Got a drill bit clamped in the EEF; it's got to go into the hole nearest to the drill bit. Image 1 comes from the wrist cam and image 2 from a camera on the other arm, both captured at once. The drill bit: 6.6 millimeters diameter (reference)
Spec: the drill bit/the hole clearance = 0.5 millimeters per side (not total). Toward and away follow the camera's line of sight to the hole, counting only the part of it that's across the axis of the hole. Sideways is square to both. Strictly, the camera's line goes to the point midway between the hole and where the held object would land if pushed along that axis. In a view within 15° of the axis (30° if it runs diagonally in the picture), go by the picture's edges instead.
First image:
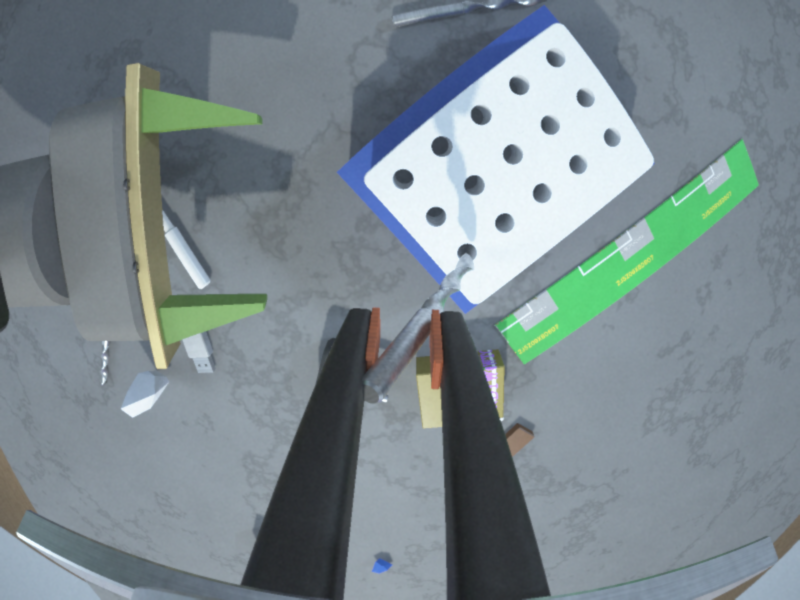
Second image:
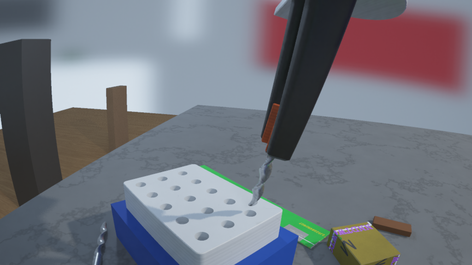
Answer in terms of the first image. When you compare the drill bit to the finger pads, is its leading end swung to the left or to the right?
Right

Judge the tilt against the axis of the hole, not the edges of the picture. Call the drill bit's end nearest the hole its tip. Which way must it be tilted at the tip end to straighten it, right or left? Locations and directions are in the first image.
left

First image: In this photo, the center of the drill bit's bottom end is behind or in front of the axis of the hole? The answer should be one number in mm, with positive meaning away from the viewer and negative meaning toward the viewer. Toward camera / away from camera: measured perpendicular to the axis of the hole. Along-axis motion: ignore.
1.0
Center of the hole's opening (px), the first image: (467,253)
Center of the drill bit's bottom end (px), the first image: (469,261)
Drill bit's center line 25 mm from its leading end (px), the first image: (446,291)
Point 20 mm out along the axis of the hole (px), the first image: (474,270)
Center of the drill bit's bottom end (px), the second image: (252,203)
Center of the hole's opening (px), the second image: (250,213)
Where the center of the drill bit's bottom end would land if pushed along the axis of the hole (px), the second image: (251,213)
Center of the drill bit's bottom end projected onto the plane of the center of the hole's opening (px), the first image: (466,255)

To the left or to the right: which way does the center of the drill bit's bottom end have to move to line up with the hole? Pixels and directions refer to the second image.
Left

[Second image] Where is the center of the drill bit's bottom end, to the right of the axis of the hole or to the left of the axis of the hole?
Right
